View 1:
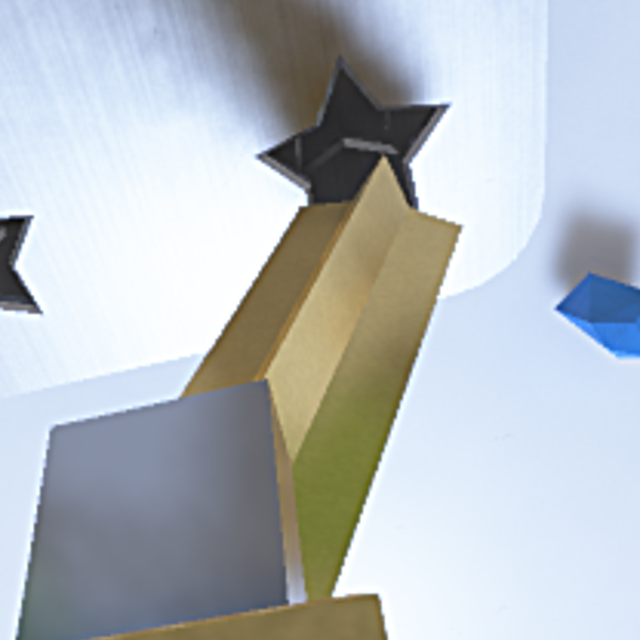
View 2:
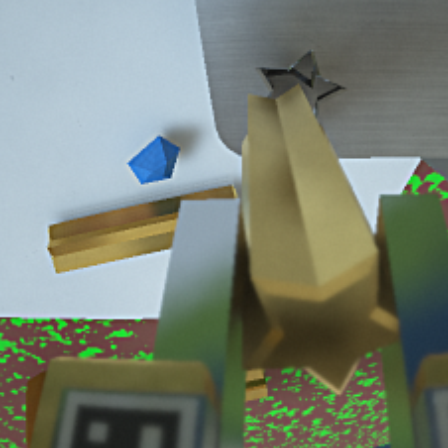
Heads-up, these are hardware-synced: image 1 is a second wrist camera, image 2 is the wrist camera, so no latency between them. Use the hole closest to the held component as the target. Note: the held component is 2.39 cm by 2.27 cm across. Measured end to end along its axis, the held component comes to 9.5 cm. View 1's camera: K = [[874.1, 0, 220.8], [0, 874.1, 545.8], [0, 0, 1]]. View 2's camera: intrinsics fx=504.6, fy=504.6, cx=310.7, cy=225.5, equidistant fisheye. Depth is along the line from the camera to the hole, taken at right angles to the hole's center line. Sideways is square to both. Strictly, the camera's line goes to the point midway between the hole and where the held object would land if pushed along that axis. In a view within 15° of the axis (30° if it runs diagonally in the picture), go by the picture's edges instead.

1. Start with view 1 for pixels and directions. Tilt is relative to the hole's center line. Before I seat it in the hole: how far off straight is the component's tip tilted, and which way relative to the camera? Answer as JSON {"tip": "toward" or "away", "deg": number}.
{"tip": "away", "deg": 9}
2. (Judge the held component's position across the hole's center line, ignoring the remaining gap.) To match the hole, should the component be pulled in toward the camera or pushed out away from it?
Pulled in
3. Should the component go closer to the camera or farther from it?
Closer
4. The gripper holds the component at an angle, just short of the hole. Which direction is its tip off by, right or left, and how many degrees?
Right, 19 degrees
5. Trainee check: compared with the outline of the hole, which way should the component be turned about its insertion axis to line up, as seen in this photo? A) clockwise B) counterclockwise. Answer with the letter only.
B
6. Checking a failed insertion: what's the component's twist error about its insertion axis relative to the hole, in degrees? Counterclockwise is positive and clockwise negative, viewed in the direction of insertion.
-11°
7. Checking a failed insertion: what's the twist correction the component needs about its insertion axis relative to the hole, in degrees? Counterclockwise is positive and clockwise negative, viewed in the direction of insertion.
11°
